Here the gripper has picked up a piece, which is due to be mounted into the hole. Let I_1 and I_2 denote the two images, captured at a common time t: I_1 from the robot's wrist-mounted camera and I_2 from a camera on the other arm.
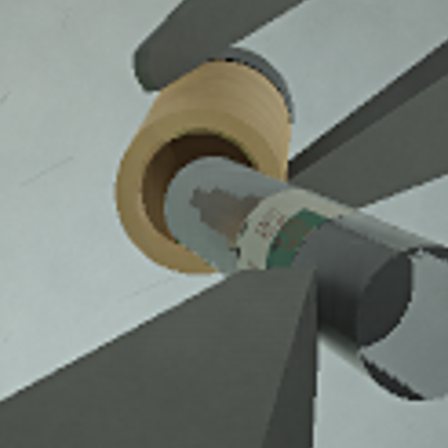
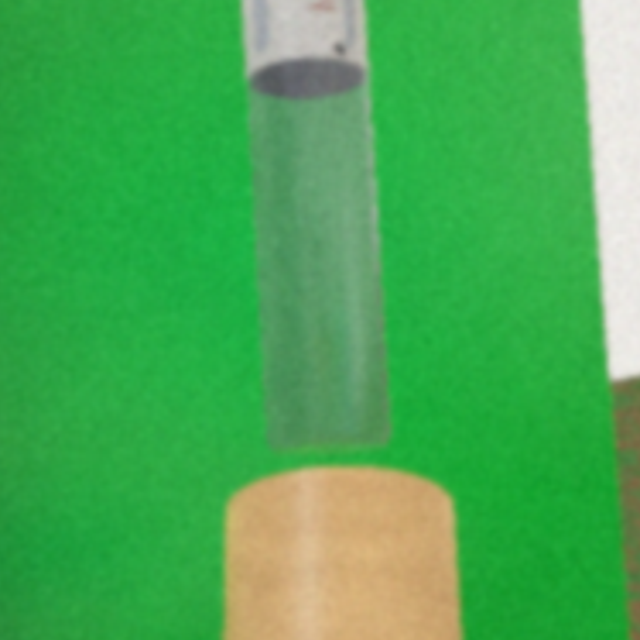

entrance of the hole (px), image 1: x=199, y=191
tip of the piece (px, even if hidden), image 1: x=209, y=204
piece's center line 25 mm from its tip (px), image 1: x=266, y=235
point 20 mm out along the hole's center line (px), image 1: x=182, y=241
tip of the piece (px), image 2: x=329, y=448
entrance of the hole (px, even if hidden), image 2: x=339, y=512
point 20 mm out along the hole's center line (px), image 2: x=335, y=318
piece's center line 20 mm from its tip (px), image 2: x=316, y=232
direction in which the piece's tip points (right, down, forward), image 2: [0.06, 0.99, -0.11]
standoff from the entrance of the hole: 6 mm
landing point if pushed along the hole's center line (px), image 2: x=330, y=506
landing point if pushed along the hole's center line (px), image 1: x=213, y=191
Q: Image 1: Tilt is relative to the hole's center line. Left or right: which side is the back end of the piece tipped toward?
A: Right
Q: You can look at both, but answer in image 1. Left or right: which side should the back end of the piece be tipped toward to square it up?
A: Left
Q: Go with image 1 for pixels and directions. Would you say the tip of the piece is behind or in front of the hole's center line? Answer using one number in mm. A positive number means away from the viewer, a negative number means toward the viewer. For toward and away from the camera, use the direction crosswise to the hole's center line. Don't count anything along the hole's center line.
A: -1
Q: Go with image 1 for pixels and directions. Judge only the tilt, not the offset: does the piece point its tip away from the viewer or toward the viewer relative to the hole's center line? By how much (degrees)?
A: 13° away
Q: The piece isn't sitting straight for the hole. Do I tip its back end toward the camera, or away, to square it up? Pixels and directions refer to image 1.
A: Away
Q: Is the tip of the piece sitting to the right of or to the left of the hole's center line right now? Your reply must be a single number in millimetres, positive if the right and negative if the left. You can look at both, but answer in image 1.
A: +2
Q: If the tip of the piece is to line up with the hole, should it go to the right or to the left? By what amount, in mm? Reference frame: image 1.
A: 2 mm left
